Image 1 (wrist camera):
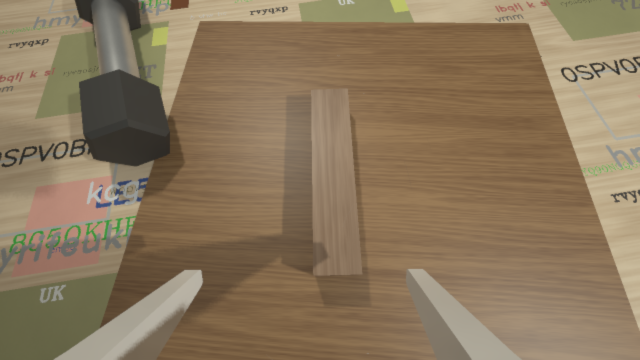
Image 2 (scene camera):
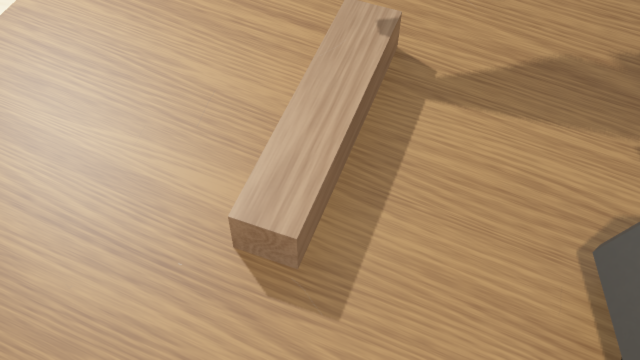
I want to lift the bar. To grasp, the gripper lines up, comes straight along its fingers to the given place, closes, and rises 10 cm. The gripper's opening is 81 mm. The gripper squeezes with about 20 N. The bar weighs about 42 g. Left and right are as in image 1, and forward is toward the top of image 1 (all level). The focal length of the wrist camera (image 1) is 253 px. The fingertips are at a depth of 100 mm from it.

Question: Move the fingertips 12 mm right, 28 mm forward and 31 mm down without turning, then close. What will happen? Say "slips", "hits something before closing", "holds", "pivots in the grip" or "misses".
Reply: misses

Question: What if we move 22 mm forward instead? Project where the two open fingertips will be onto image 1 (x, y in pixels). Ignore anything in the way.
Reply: (210, 220) and (399, 218)

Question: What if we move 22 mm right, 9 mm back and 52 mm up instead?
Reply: (182, 321) and (612, 321)

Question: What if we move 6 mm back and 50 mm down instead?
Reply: (240, 288) and (382, 287)
